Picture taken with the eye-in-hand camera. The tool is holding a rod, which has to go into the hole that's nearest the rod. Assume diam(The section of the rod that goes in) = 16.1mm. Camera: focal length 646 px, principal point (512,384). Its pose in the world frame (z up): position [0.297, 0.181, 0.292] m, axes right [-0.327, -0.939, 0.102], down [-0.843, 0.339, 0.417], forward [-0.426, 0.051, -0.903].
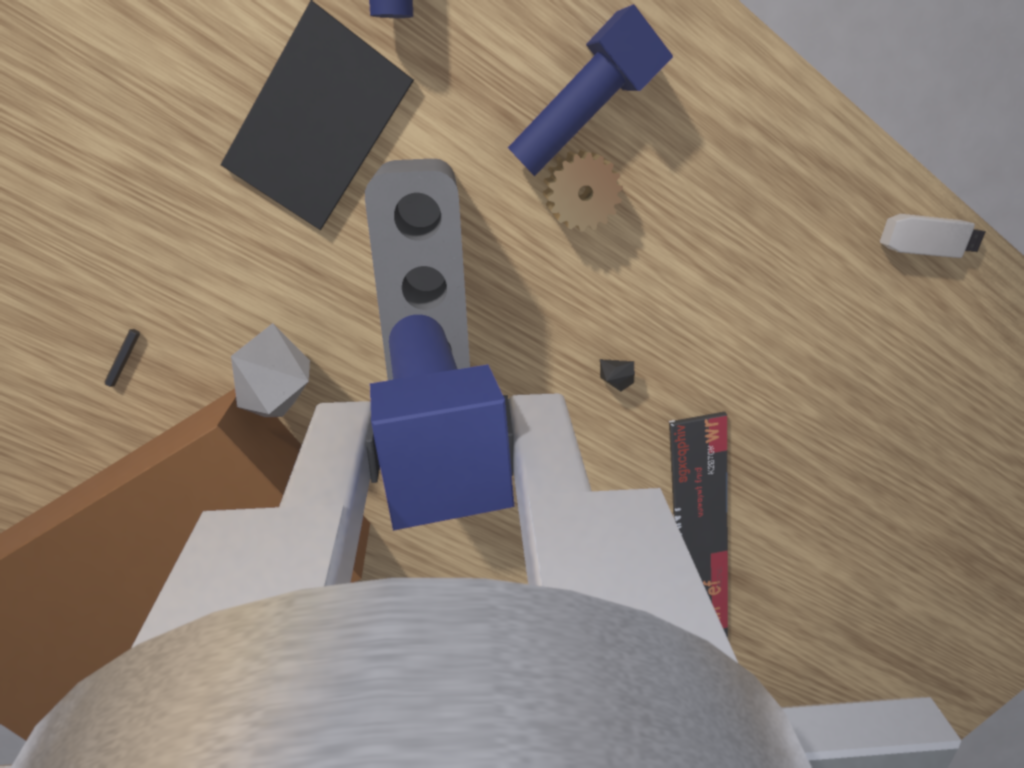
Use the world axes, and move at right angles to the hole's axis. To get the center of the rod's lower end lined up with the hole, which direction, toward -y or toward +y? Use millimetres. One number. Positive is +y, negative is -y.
2
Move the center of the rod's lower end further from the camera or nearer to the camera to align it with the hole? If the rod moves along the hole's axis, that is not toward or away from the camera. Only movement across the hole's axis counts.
further
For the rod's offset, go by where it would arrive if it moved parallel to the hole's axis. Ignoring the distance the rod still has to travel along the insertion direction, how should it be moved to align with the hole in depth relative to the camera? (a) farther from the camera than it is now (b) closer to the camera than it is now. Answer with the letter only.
a
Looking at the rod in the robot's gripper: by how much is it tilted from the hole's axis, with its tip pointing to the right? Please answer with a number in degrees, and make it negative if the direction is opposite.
-6
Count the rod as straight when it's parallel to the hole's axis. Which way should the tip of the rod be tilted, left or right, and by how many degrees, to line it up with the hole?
Right, 6 degrees
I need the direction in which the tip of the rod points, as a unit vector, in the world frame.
[0.04, 0.11, -0.99]
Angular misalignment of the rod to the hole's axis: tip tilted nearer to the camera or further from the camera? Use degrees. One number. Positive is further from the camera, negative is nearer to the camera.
1
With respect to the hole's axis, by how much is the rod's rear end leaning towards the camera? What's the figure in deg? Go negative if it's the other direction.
1
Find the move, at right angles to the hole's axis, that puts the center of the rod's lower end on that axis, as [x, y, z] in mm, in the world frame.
[-6.1, 2.1, 0.0]
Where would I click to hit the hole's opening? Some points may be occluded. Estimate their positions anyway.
(424,288)
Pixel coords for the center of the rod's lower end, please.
(417,341)
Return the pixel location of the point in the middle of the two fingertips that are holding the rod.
(442,417)
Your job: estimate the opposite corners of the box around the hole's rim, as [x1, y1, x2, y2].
[401, 266, 447, 309]
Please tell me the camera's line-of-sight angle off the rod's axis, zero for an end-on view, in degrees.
21
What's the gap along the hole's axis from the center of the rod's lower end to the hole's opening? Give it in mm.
75 mm
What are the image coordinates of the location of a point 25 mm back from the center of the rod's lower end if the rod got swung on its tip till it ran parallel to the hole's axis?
(414,377)
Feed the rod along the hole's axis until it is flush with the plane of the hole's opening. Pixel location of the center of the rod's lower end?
(423,272)
